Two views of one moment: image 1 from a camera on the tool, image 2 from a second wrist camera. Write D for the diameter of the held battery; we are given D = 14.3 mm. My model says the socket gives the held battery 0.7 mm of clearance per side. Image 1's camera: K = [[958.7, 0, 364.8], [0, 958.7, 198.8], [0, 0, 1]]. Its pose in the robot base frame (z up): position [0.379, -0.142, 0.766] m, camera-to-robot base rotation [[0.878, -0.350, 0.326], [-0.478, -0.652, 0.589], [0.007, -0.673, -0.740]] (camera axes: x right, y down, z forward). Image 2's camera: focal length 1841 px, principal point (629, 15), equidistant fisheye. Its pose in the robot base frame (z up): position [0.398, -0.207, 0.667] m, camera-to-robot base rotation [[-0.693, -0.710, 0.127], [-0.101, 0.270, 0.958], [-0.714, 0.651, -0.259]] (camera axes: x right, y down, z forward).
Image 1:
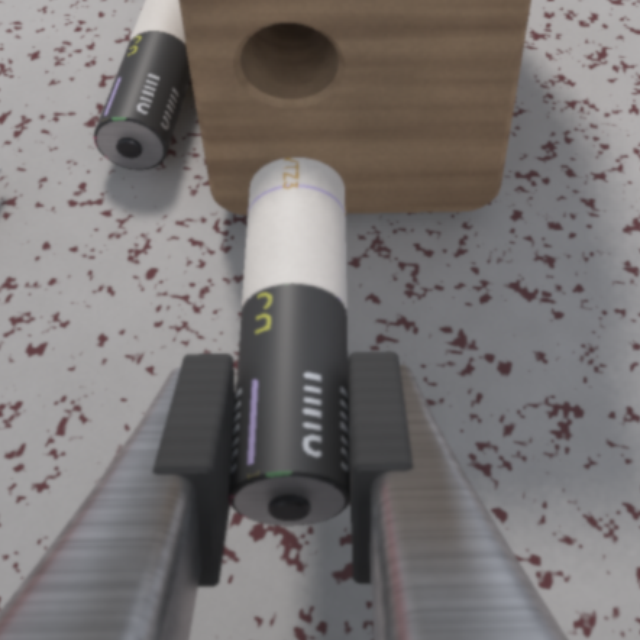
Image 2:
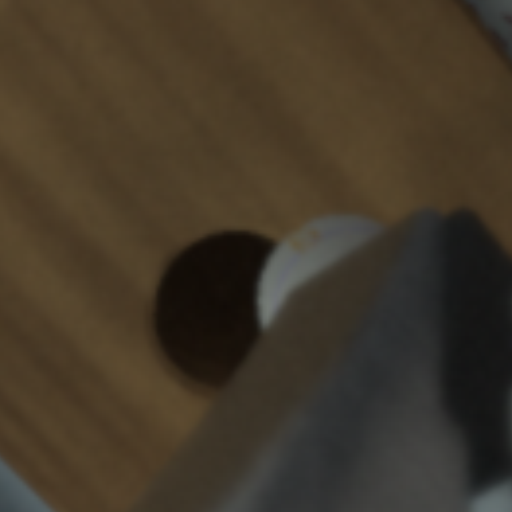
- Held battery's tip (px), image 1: (297, 188)
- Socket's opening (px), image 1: (289, 66)
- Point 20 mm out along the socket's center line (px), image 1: (286, 155)
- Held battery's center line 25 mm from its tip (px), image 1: (294, 325)
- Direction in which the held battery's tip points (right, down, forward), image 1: [-0.03, -0.74, 0.67]
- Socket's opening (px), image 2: (236, 313)
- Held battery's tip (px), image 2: (338, 295)
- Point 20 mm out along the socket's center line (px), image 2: (284, 367)
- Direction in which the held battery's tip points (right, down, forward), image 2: [-0.40, -0.08, 0.91]
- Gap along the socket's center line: 19.5 mm
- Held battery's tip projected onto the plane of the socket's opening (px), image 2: (286, 250)
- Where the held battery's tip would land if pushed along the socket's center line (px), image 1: (299, 102)

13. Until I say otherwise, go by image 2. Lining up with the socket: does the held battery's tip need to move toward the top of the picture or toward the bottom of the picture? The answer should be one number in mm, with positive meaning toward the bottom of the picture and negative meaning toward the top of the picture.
5.8

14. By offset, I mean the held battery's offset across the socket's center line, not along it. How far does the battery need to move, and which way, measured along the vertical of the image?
5.8 mm toward the bottom

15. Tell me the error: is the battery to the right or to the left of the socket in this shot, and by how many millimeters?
To the right, 5.2 millimeters

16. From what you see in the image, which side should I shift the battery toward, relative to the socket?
The left

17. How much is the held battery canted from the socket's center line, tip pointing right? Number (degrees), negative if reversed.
0

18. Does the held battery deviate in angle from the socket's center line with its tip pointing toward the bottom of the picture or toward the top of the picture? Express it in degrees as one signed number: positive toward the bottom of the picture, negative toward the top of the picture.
0

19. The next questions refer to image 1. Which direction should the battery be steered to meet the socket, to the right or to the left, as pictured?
It should be steered to the left.

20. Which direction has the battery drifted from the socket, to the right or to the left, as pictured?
It has drifted to the right.
